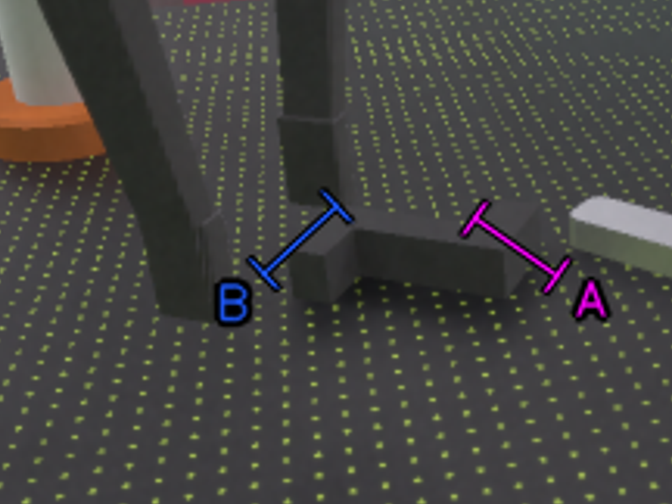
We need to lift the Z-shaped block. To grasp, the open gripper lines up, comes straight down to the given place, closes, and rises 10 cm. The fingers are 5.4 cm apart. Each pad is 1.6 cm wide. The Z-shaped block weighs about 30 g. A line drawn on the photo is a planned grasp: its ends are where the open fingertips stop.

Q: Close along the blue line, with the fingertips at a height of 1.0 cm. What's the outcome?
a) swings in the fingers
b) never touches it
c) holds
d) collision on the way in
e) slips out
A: e
